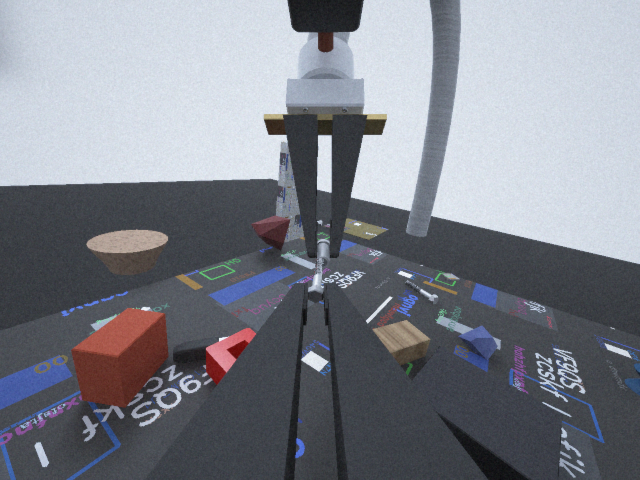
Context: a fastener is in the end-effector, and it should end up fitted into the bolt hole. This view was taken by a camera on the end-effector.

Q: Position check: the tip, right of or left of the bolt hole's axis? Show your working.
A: Tip at (319, 261), bolt hole at (322, 262)
Gap along the axis ≈ 1.5 mm
Pushed straight in, it lands at (319, 260)
Its miss has a component of 3.2 px left
Scale that way ≈ 1.34 px/mm
Offset = 3.2 / 1.34 = 2.4 mm
Final answer: Left
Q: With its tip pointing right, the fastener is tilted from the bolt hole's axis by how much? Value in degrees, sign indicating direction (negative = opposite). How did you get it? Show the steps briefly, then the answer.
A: Tip at (319, 261)
30 mm back along its center line: (316, 285)
If it were straight, that would be at (318, 281)
The difference has a component of 1.8 px left
At about 1.56 px/mm, that's 1.8 / 1.56 = 1.2 mm
Its back end leans asin(1.2 / 30) = 2° that way, so its tip points right
Final answer: +2
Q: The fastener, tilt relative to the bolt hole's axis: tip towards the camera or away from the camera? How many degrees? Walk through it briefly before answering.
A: Tip at (319, 261)
30 mm back along its center line: (316, 285)
If it were straight, that would be at (318, 281)
The difference has a component of 3.7 px away from the camera
At about 1.36 px/mm, that's 3.7 / 1.36 = 2.7 mm
Its back end leans asin(2.7 / 30) = 5° that way, so its tip points towards the camera
Final answer: 5 degrees towards
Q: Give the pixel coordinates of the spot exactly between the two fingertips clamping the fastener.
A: (315, 289)
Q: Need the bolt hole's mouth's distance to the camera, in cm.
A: 20.1 cm
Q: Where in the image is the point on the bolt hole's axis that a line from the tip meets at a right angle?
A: (322, 263)
